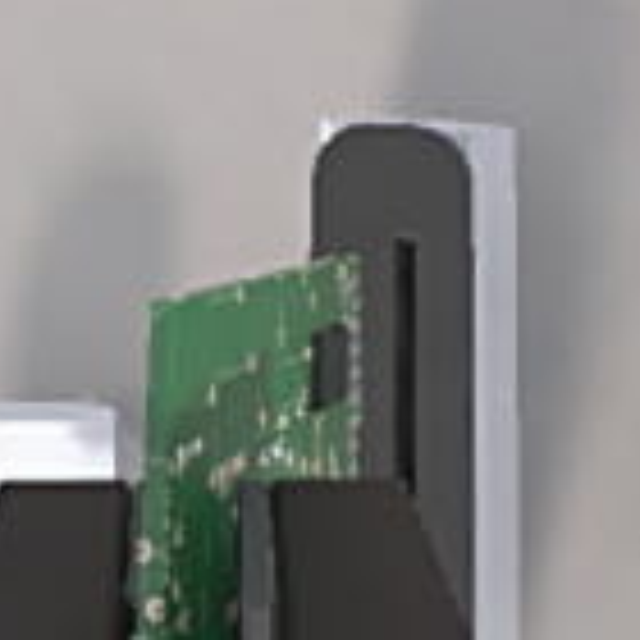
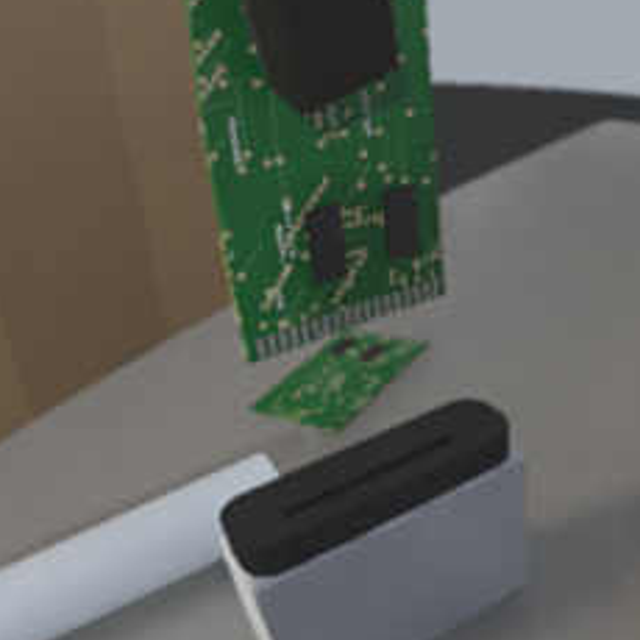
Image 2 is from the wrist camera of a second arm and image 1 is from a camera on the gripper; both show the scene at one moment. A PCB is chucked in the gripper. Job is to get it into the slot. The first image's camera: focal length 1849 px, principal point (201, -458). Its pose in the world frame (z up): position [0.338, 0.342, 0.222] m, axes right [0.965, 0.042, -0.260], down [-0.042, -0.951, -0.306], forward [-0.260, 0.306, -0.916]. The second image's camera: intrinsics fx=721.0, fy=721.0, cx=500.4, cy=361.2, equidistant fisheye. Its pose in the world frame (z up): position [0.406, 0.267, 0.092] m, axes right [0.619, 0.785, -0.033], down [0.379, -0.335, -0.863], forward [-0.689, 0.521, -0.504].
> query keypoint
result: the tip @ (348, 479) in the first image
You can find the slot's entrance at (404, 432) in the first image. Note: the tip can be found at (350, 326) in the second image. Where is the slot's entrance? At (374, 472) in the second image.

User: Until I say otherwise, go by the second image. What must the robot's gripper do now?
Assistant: It's lined up and straight, so guide it straight in.

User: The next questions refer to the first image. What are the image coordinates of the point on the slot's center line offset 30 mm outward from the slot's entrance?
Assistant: (353, 475)

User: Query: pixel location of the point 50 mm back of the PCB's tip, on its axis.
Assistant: (210, 596)

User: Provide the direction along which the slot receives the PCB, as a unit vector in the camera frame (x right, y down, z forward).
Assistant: [0.26, 0.31, 0.92]

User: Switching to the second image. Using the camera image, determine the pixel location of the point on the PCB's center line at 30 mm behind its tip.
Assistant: (329, 155)

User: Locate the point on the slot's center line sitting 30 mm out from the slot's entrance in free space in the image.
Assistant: (352, 336)

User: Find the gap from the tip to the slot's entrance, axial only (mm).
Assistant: 32.0 mm

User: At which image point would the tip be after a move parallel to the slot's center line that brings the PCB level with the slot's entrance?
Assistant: (374, 472)

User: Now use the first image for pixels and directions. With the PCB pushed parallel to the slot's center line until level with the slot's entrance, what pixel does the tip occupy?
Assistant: (404, 432)
